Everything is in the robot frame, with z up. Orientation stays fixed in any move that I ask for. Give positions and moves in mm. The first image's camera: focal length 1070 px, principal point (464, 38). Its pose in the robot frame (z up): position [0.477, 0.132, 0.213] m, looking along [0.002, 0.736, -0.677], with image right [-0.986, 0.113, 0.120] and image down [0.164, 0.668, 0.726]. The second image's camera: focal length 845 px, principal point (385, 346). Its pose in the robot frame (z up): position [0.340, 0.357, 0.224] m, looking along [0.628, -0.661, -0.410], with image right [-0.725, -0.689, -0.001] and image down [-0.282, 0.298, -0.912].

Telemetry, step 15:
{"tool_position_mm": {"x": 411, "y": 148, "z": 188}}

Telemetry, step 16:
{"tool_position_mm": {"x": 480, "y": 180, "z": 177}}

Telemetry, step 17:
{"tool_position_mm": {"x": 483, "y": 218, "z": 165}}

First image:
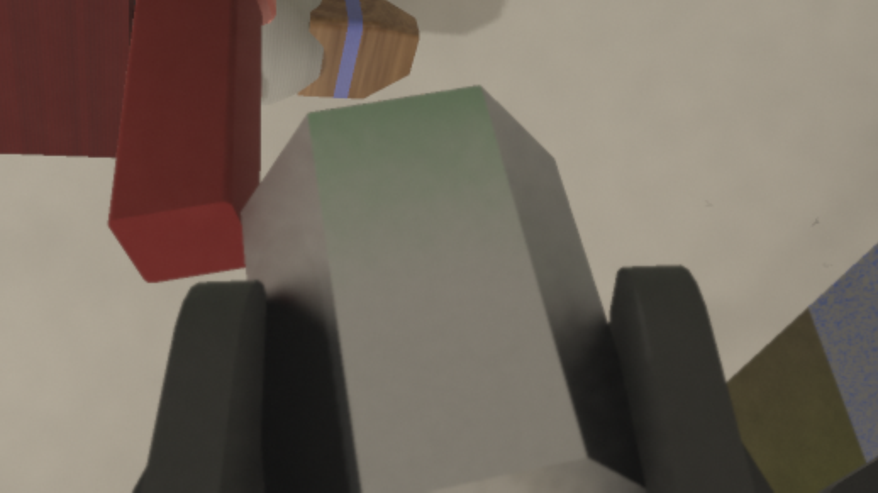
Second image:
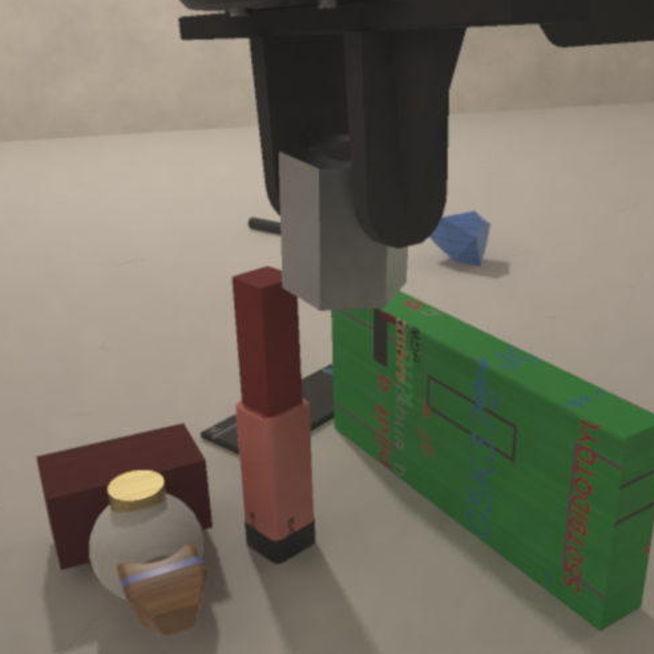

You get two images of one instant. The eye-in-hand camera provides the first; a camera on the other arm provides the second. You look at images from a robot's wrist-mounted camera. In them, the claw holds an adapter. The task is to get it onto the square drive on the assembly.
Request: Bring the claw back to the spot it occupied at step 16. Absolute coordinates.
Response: {"x": 480, "y": 180, "z": 177}
